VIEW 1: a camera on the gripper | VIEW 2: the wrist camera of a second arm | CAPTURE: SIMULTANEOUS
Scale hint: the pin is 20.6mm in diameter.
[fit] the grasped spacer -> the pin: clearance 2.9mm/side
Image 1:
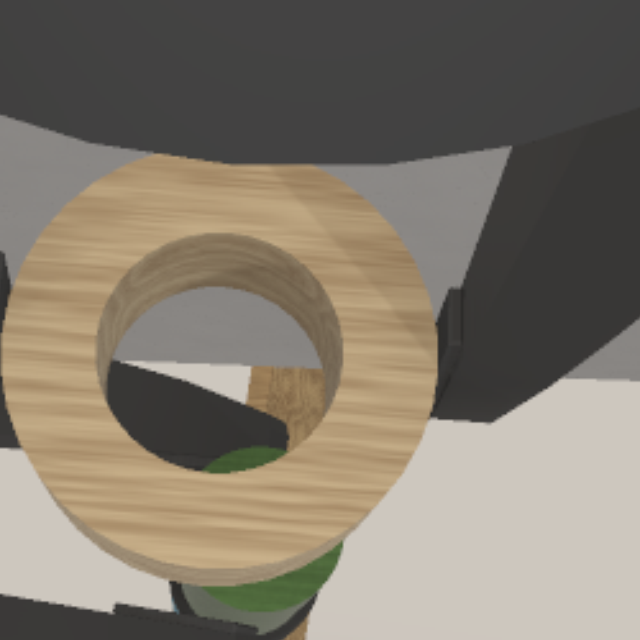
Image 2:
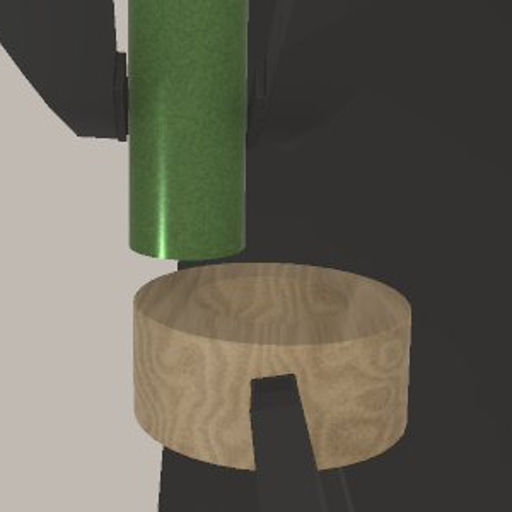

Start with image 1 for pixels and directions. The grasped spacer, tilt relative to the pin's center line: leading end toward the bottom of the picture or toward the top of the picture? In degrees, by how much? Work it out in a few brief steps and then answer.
Leading end at (215, 392)
10 mm back along its center line: (217, 372)
If it were straight, that would be at (217, 372)
The difference has a component of 0.0 px toward the top of the picture
At about 8.57 px/mm, that's 0.0 / 8.57 = 0.0 mm
Its back end leans asin(0.0 / 10) = 0° that way
Answer: 0 deg

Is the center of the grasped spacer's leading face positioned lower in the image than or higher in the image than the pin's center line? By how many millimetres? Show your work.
Leading end at (215, 392), pin at (261, 528)
Gap along the axis ≈ 7.1 mm
Pushed straight on, it lands at (214, 405)
Its miss has a component of 123.3 px toward the top of the picture
Scale that way ≈ 7.91 px/mm
Offset = 123.3 / 7.91 = 15.6 mm
Answer: 15.6 mm higher
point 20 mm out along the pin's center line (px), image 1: (270, 504)
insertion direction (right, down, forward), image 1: [0.01, 0.18, 0.98]
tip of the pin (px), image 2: (186, 245)
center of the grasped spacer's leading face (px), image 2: (270, 298)
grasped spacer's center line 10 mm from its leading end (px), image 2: (269, 354)
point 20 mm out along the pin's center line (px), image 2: (186, 352)
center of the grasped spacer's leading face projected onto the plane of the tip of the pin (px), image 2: (271, 257)
